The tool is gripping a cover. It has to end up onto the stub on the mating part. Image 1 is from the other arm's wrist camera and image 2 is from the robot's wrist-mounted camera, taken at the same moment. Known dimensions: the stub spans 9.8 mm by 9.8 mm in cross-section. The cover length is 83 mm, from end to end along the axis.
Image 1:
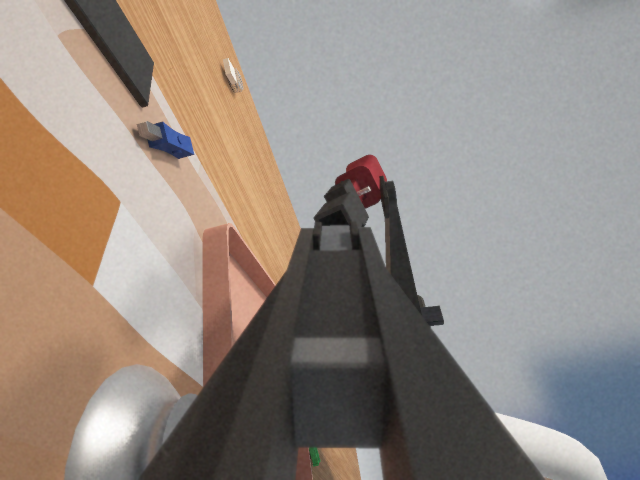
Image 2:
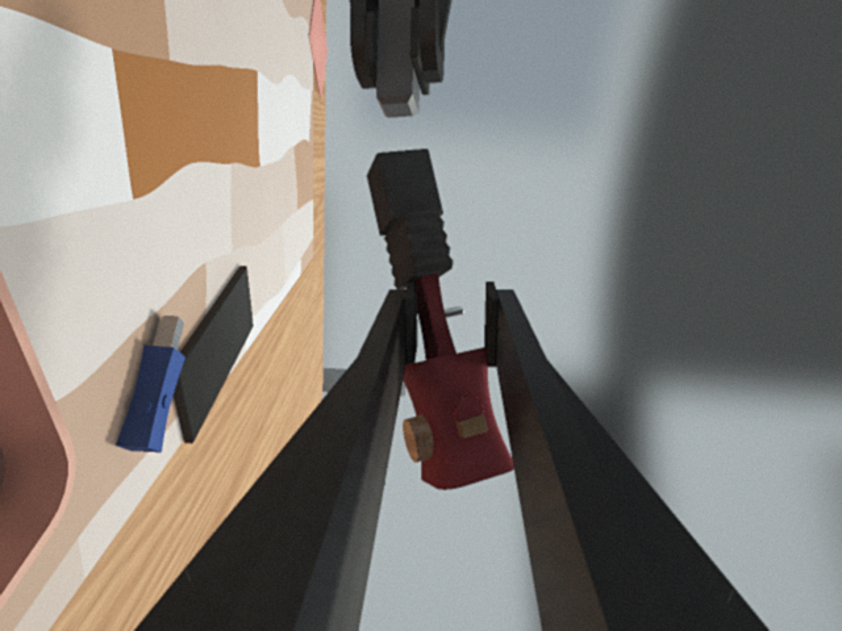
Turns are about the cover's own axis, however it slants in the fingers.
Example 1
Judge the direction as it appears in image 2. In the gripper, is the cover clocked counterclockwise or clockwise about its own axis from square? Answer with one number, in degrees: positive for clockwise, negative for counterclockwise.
21
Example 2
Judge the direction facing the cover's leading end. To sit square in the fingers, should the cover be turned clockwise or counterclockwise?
Clockwise
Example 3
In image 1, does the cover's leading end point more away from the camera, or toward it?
Toward
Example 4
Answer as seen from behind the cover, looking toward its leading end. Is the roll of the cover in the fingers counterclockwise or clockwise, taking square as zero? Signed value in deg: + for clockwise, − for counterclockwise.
21
